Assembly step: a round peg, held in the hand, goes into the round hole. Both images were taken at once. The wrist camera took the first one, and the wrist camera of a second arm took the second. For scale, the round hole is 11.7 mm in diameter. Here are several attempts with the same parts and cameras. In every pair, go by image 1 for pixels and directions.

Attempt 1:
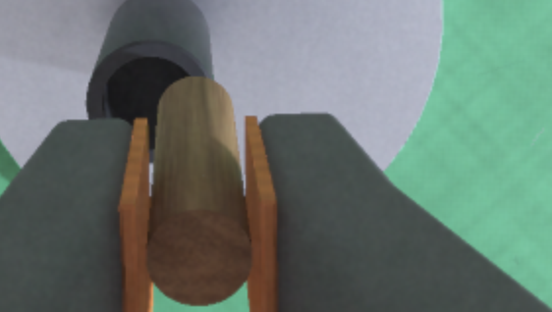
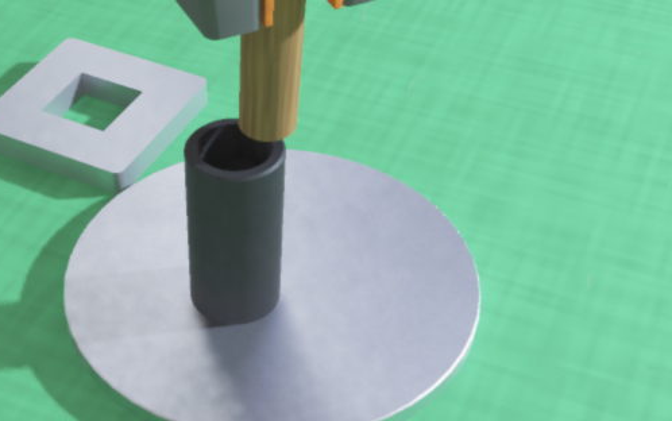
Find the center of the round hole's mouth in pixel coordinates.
(150, 103)
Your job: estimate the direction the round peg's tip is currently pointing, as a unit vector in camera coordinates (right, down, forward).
[-0.03, -0.22, 0.98]
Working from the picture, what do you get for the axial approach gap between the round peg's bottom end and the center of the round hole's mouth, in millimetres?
2.9

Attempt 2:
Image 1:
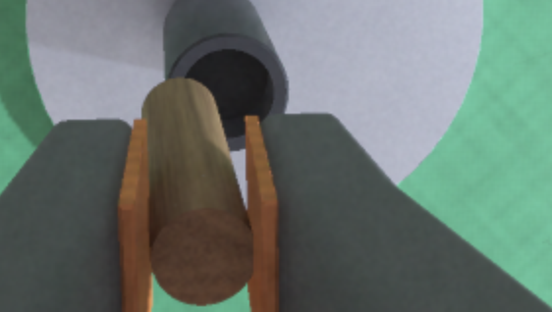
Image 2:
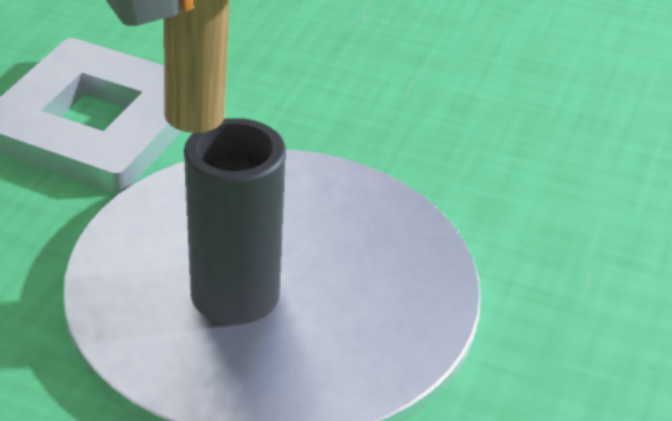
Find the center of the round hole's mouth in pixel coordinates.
(227, 94)
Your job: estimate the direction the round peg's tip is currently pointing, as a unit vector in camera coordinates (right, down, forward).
[-0.10, -0.21, 0.97]
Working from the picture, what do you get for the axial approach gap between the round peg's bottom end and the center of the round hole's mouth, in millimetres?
7.6

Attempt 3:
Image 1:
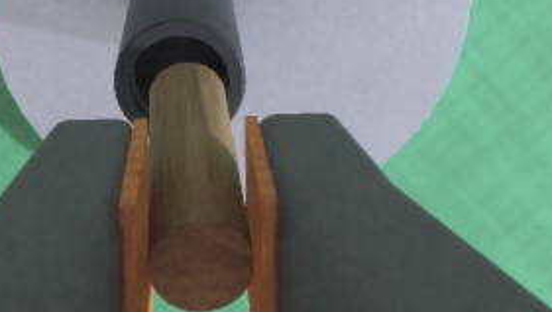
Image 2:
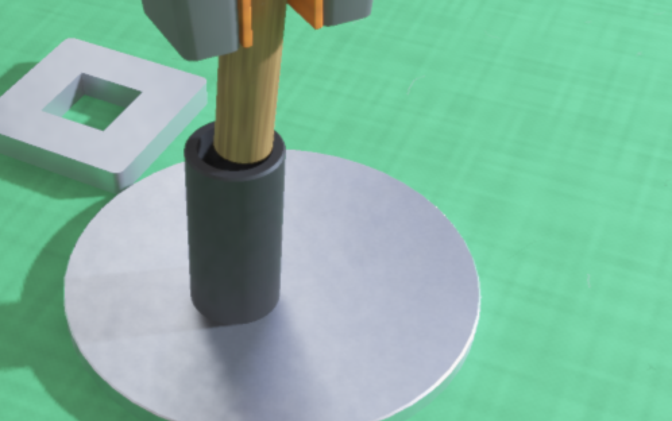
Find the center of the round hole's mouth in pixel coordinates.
(180, 83)
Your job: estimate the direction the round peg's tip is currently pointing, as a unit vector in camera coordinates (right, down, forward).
[-0.06, -0.30, 0.95]
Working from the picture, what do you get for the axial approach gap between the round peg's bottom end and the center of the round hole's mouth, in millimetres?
1.3
